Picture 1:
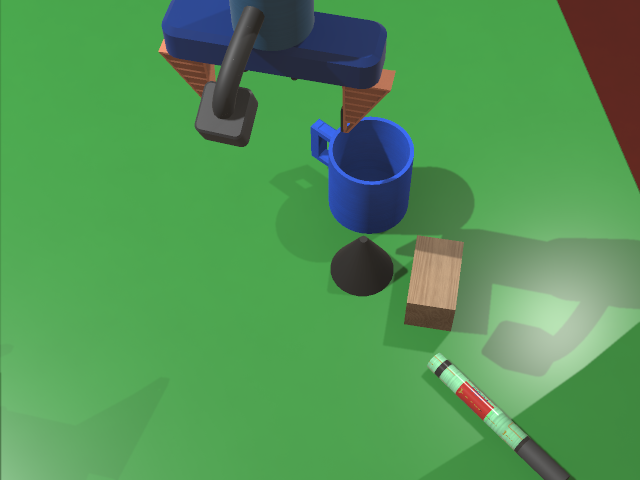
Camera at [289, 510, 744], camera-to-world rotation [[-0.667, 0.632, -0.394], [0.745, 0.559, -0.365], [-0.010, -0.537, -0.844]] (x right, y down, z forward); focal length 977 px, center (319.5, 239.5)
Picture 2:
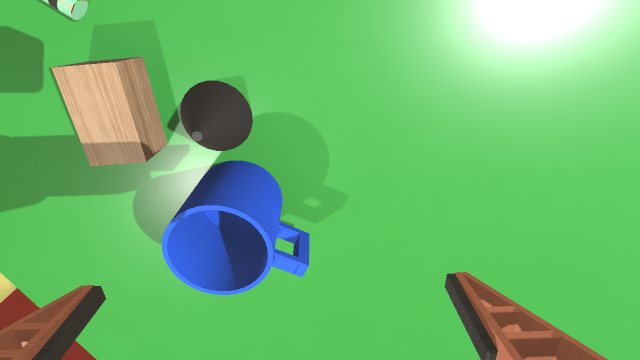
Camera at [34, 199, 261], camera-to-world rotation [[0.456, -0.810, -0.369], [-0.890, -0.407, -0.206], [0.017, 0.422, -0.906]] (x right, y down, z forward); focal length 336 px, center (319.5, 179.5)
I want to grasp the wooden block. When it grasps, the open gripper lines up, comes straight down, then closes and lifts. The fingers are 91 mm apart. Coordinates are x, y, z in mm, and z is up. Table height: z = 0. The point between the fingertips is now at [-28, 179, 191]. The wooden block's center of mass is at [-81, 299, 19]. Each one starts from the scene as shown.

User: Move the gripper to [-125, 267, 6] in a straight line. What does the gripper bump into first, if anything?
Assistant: The mug

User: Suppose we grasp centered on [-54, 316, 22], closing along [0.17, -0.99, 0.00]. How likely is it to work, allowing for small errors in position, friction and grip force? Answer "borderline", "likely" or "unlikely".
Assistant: unlikely

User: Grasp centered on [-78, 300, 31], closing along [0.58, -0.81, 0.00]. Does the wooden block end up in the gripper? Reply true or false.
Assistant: true

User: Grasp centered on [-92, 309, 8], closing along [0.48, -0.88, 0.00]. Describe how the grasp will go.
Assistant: It's held firmly, and lifts cleanly.

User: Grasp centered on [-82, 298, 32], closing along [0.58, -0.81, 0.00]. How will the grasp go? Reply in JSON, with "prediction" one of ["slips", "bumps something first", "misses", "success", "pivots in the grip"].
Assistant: {"prediction": "success"}

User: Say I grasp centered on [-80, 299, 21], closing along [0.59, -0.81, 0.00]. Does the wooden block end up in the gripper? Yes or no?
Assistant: Yes
